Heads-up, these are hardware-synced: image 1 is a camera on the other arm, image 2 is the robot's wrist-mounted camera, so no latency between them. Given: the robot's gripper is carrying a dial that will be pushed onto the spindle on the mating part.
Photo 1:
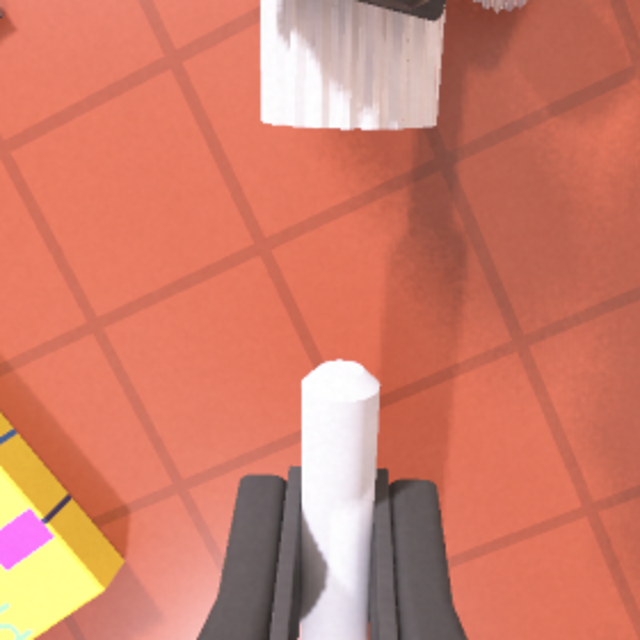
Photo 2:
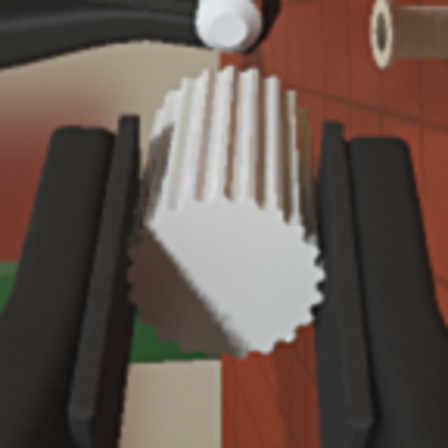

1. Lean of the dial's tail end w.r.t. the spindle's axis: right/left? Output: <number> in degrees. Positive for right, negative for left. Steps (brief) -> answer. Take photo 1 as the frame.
Leading end at [348, 122]
10 mm back along its center line: [352, 6]
If it were straight, that would be at [352, 6]
The difference has a component of 0.3 px right
At about 11.07 px/mm, that's 0.3 / 11.07 = 0.0 mm
Its tail end leans asin(0.0 / 10) = 0° that way
Answer: 0
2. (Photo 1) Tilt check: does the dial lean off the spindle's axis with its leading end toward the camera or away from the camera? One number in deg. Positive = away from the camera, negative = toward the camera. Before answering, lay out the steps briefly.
Leading end at [348, 122]
10 mm back along its center line: [352, 6]
If it were straight, that would be at [352, 6]
The difference has a component of 0.0 px toward the camera
At about 1.08 px/mm, that's 0.0 / 1.08 = 0.0 mm
Its tail end leans asin(0.0 / 10) = 0° that way
Answer: 0
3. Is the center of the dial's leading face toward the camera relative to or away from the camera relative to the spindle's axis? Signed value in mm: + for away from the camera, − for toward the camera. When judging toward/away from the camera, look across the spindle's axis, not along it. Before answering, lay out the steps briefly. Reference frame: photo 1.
Photo 1: leading end at [348, 122], spindle at [341, 369]
Photo 2: leading end at [232, 137], spindle at [228, 29]
Let g be the gap along the axis, d the offset away from photo 1's camera, and s the offset to the right in photo 1
s ≈ 0.1 mm
In photo 1 it looks 23.5 mm out along the axis: 0.92 g + 0.39 d = 23.5
In photo 2 it looks 1.4 mm across the axis (right is positive): 1.0 d + 0.06 s = 1.4
Solving: g = 25.0 mm, d = 1.4 mm
Answer: 1.4
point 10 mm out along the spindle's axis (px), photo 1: [343, 278]
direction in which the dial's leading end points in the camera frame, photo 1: [-0.02, 0.93, 0.36]
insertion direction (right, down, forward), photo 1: [-0.02, 0.93, 0.36]
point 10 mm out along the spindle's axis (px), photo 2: [225, 67]
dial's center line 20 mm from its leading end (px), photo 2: [224, 269]
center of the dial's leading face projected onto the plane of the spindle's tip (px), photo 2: [239, 30]
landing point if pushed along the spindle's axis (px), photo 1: [342, 364]
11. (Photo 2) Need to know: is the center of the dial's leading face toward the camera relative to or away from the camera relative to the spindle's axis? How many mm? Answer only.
0.0 mm
